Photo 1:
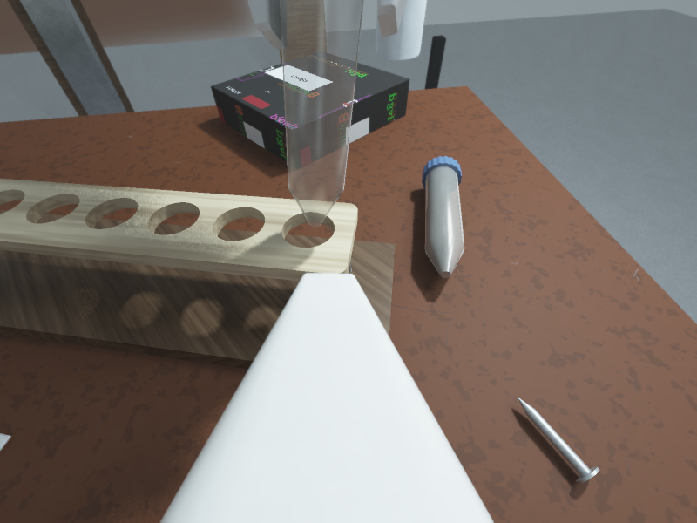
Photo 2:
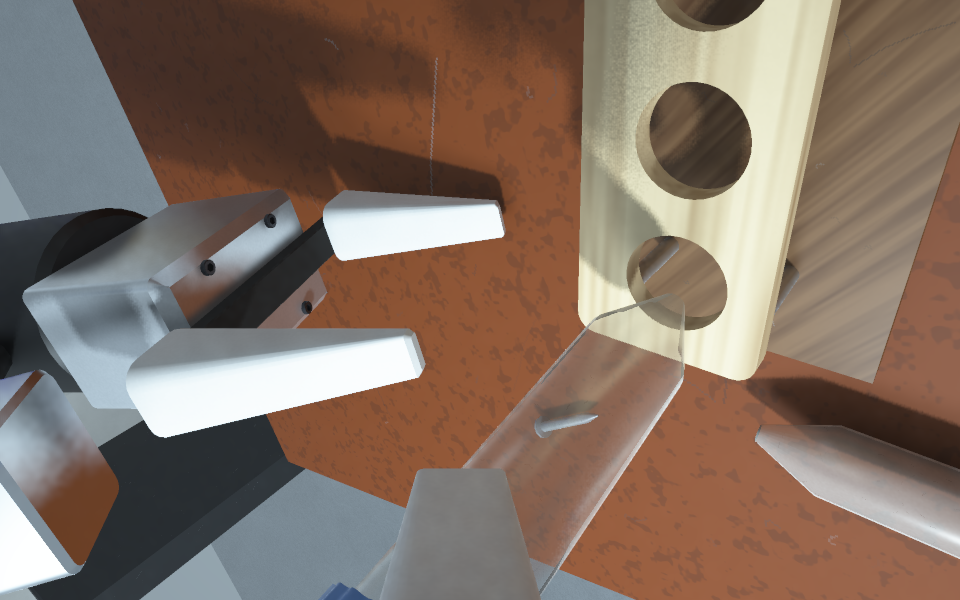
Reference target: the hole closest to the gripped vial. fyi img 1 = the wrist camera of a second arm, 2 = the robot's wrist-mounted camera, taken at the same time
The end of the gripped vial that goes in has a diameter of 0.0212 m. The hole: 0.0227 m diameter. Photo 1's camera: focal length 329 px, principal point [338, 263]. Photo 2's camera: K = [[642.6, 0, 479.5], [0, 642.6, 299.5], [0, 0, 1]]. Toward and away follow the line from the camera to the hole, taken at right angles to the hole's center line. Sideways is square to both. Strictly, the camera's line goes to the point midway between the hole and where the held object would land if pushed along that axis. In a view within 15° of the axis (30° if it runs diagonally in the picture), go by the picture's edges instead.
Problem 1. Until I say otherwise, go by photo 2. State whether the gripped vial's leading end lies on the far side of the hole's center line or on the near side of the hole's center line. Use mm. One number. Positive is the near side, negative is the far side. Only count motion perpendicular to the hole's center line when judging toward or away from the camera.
-2.1
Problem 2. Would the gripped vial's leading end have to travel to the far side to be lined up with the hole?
no
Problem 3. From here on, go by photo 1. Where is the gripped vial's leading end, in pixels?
[315, 222]
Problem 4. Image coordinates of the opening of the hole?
[308, 228]
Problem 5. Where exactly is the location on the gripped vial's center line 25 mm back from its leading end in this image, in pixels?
[316, 171]
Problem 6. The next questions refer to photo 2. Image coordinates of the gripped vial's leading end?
[672, 303]
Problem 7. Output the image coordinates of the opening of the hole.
[674, 284]
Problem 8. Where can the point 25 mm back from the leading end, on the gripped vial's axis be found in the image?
[618, 374]
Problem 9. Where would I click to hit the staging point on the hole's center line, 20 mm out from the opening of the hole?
[632, 328]
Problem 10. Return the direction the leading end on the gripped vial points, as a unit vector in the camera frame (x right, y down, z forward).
[0.60, -0.54, 0.59]
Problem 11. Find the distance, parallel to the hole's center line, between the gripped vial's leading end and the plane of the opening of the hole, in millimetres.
2.8 mm
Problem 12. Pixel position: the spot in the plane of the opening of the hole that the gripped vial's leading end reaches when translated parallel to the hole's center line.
[678, 297]
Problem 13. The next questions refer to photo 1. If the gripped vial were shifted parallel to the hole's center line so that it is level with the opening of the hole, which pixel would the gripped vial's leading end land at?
[315, 227]
